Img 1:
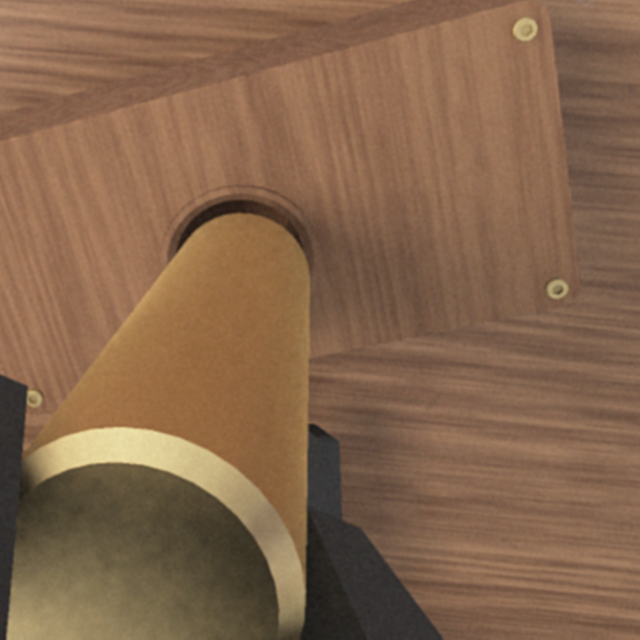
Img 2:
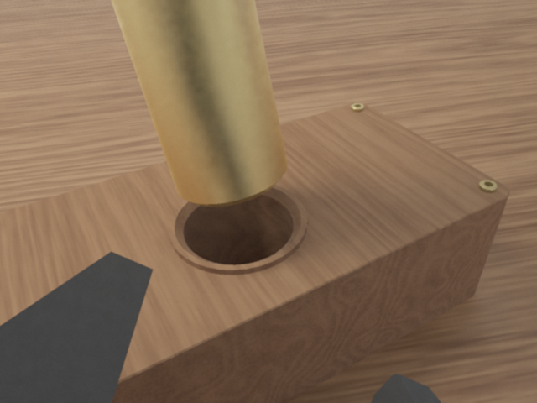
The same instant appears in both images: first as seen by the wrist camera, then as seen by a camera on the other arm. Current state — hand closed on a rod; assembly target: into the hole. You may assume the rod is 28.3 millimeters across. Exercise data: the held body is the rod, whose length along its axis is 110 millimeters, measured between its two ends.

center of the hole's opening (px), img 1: [239, 263]
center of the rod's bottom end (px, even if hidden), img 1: [242, 276]
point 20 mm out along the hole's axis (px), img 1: [242, 301]
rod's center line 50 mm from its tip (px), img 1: [215, 354]
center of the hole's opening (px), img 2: [238, 219]
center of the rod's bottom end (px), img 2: [233, 181]
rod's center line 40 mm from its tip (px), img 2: [188, 14]
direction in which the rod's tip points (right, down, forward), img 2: [0.20, 0.85, 0.49]
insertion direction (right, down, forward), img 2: [0.04, 0.79, 0.61]
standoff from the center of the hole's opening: 1.1 cm
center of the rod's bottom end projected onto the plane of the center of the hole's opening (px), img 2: [237, 215]
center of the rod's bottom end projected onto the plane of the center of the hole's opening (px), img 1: [240, 256]
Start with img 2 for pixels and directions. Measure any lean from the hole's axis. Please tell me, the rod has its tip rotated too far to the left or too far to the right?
Too far to the right.
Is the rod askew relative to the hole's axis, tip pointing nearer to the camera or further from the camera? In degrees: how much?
nearer, 9°
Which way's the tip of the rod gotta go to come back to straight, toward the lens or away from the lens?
Away
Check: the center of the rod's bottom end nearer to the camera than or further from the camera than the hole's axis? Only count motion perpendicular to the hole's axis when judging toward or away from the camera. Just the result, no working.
further
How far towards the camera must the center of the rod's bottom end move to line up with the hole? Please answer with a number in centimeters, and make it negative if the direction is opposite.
0.2
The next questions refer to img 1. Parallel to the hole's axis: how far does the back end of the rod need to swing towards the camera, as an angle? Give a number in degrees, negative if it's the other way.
-11
